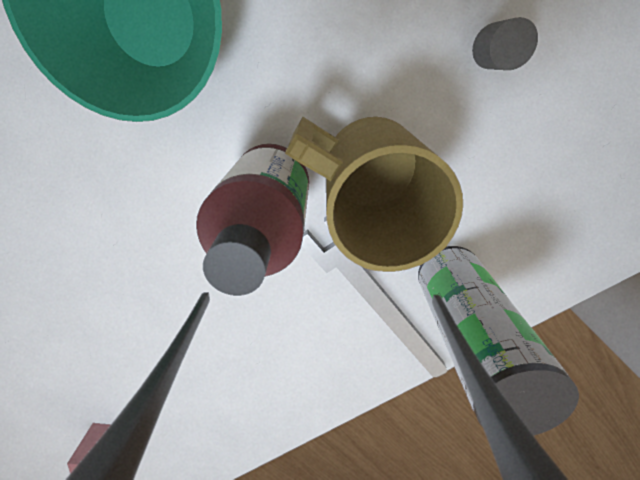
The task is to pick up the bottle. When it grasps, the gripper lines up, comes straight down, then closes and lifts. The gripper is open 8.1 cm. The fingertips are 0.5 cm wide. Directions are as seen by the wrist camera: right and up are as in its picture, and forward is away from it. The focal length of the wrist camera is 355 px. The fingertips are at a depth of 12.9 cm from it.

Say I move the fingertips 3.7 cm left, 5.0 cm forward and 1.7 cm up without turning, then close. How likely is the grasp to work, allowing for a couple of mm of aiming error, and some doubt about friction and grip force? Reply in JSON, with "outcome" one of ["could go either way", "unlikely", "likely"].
{"outcome": "likely"}

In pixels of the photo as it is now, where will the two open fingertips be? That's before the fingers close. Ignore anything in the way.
(167, 247) and (327, 248)
